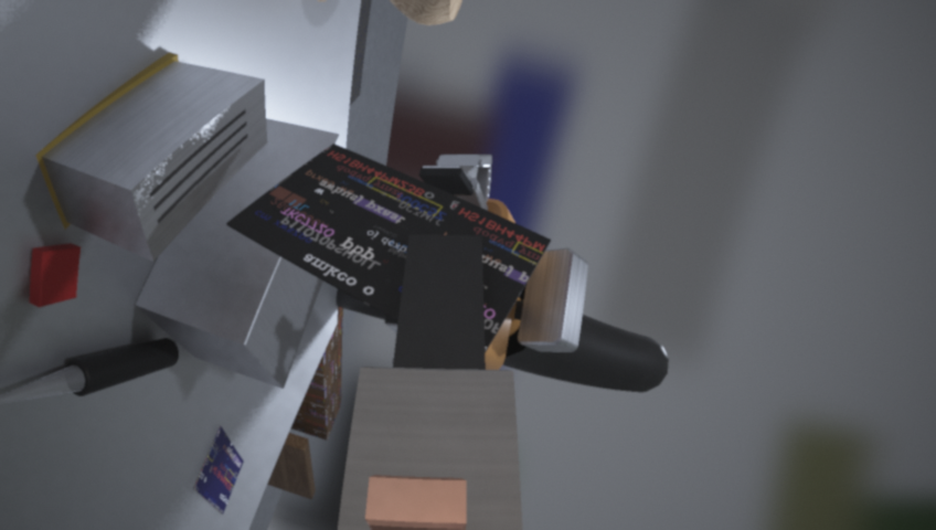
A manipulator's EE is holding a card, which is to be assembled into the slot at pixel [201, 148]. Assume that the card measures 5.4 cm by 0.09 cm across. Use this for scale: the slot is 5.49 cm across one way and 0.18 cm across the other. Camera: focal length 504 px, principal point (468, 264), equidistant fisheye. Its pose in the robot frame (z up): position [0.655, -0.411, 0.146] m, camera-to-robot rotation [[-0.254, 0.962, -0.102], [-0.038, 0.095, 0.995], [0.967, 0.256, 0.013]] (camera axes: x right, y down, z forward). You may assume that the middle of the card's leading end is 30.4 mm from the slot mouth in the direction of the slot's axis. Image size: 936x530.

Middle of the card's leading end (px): (283, 179)
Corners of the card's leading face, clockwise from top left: (228, 220), (330, 144), (330, 146), (229, 222)
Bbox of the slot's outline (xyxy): [150, 109, 245, 196]
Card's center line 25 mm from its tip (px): (342, 208)
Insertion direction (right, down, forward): [-0.95, -0.31, 0.04]
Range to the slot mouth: 18.0 cm
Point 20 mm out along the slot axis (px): (248, 161)
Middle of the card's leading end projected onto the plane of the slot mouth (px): (212, 158)
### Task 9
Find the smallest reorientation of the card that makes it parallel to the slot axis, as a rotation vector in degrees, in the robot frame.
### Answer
[-9, -9, 0]
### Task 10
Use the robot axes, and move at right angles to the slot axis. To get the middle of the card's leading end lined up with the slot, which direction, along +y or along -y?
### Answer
-y
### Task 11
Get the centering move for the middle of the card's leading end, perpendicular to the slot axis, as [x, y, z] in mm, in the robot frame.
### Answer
[-0.9, -8.8, -0.4]
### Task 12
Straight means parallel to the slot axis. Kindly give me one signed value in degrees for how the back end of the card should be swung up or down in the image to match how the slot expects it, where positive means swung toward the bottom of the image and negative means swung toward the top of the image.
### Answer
-7°
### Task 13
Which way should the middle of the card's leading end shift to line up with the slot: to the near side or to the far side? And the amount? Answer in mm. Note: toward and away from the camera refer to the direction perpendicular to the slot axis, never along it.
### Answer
Near side, 8.6 mm
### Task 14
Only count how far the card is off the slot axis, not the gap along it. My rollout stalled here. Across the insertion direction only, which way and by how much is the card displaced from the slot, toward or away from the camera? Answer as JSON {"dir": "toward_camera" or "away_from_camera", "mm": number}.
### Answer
{"dir": "away_from_camera", "mm": 8.6}
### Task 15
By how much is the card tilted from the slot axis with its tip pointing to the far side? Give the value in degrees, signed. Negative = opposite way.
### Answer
+10
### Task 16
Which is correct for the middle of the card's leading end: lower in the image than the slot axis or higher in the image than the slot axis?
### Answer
Lower
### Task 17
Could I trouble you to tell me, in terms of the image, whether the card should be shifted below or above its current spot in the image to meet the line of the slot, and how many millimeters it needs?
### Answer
Above, 2.2 mm
